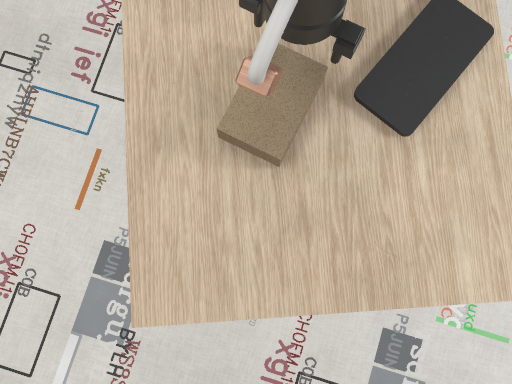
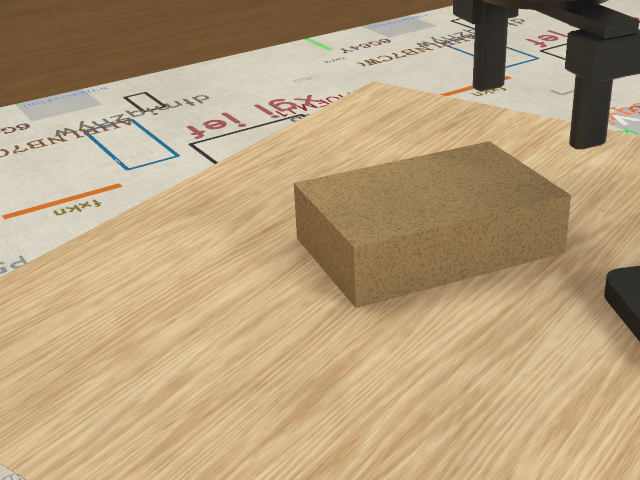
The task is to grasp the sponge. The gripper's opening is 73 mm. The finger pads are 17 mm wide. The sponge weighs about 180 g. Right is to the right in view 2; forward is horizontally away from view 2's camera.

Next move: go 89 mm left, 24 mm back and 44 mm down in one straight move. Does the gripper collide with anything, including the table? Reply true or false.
true
